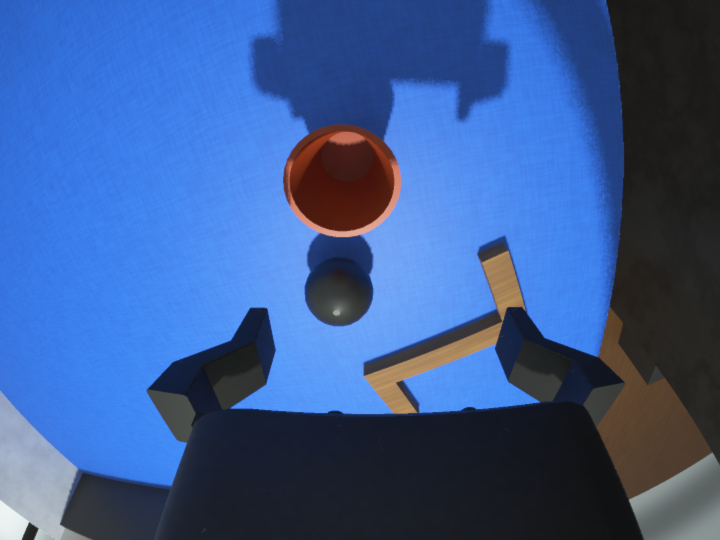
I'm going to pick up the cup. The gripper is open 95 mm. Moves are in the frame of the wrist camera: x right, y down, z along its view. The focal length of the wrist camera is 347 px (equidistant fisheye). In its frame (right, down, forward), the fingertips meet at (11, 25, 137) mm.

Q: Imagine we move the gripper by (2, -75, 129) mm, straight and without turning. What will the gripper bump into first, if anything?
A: The cup

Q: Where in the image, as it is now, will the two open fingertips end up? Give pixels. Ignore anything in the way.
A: (315, 205) and (437, 206)

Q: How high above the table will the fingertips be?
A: -6 mm

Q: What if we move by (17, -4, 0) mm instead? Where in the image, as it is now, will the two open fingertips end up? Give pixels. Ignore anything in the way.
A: (311, 322) and (534, 318)

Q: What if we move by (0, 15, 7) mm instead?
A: (277, 360) and (492, 358)
